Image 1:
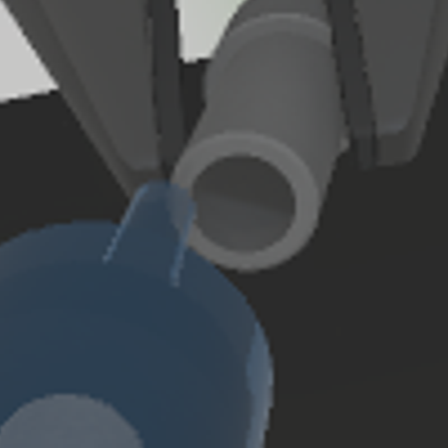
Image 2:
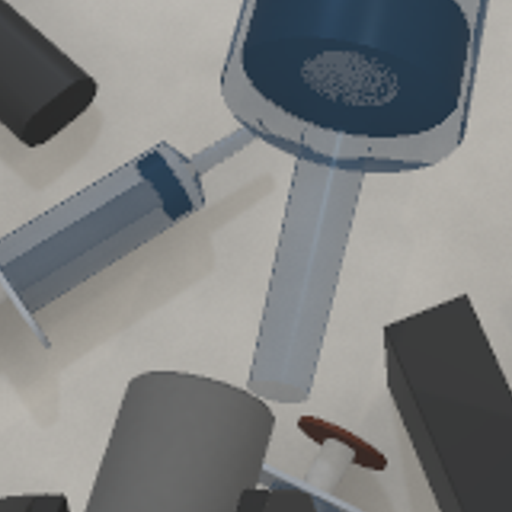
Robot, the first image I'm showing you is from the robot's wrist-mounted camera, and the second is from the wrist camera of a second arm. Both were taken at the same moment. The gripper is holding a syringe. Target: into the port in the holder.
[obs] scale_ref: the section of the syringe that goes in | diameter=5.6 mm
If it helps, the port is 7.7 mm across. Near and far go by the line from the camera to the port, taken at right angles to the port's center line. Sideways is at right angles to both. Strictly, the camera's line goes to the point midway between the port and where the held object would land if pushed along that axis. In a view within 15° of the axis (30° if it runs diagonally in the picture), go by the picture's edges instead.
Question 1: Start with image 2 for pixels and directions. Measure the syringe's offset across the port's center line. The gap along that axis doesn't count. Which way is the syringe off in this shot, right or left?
It's off to the right.

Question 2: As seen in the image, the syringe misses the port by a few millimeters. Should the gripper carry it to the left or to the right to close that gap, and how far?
To the left, 5.0 mm

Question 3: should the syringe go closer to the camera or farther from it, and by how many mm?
farther from the camera, 2.1 mm

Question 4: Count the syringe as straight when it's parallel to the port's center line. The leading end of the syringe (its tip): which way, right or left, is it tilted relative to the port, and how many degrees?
Right, 3°

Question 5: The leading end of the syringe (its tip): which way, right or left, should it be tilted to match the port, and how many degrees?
Left, 3°
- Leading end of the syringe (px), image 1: (163, 209)
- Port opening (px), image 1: (242, 204)
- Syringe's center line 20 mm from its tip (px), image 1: (113, 342)
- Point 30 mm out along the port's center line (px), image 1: (157, 417)
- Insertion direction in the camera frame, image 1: [-0.01, -0.31, 0.95]
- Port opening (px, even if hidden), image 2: (203, 398)
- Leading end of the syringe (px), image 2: (278, 392)
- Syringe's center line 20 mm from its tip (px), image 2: (332, 157)
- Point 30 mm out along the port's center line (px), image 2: (307, 64)
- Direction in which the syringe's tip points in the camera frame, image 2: [-0.12, 0.86, -0.50]
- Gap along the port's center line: 1.2 mm
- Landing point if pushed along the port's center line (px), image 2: (273, 407)
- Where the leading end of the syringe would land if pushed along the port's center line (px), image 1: (166, 202)

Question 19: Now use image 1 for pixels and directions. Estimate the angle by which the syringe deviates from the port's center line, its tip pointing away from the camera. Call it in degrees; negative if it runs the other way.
+1
